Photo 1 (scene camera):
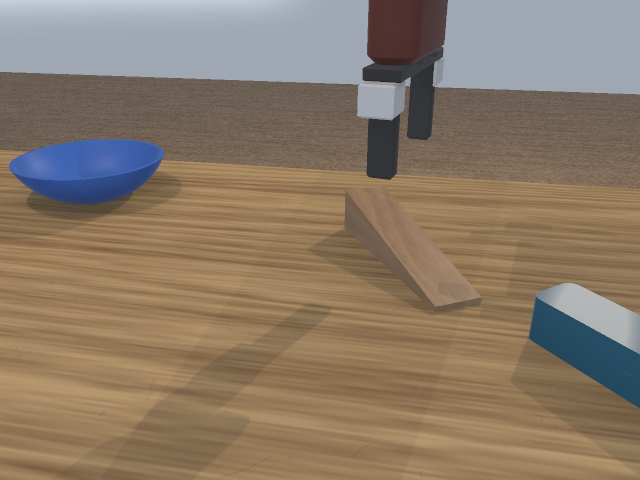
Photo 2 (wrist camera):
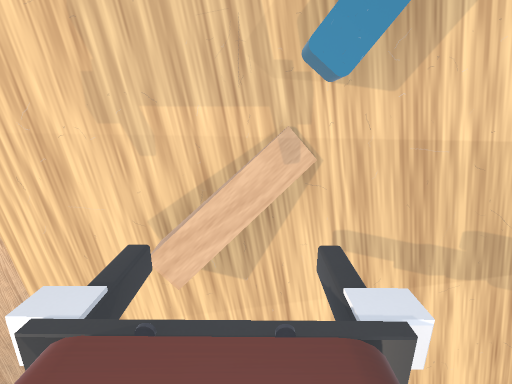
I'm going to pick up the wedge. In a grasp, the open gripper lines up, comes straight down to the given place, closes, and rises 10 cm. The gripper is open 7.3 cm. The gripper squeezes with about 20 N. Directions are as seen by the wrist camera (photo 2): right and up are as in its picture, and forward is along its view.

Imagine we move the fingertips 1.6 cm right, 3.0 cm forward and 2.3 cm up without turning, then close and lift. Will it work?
No

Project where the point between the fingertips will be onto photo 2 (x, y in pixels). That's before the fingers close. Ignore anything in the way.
(268, 202)

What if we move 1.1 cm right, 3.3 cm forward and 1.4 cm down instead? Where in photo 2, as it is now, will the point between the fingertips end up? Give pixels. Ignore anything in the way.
(259, 268)

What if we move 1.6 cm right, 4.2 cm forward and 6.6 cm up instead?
(266, 130)
